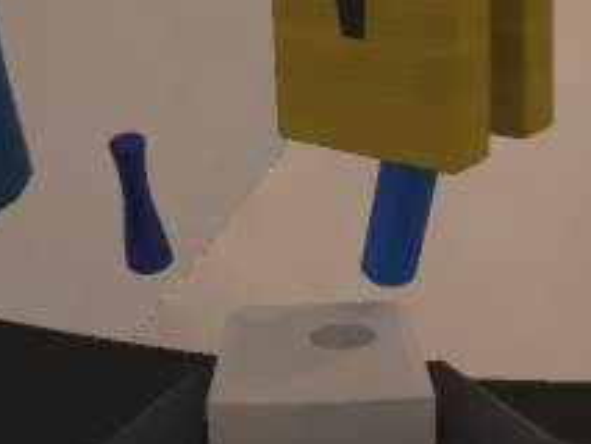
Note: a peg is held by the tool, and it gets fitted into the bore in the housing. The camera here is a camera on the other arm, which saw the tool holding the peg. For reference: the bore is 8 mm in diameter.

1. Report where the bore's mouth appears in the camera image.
(343, 336)
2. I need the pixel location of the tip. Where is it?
(386, 277)
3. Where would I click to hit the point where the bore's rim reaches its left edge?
(309, 336)
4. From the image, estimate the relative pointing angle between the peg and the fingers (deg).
12
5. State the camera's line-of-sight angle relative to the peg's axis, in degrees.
60
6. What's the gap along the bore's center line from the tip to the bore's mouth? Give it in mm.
4 mm
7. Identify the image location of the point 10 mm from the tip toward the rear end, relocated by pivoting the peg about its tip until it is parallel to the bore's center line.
(385, 202)
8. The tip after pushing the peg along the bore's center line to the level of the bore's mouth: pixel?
(386, 302)
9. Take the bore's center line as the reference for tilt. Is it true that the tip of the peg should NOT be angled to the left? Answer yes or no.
yes
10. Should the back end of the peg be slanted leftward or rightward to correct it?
It should be slanted leftward.
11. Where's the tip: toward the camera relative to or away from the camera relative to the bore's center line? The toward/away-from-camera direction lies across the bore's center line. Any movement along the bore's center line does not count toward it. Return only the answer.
Away
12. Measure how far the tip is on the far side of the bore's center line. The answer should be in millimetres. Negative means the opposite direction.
11
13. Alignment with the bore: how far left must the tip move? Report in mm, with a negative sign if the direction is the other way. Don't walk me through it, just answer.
5
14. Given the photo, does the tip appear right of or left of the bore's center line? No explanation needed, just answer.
Right
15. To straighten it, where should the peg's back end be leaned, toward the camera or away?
It should be leaned away from the camera.
